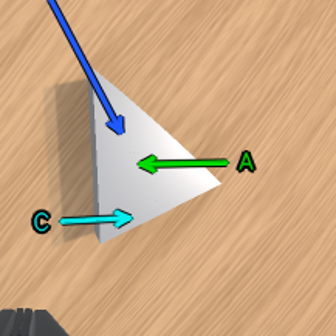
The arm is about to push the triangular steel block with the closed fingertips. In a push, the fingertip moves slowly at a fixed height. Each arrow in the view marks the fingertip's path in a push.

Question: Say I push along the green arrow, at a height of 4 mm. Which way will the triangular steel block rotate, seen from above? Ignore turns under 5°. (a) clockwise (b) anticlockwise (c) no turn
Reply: a
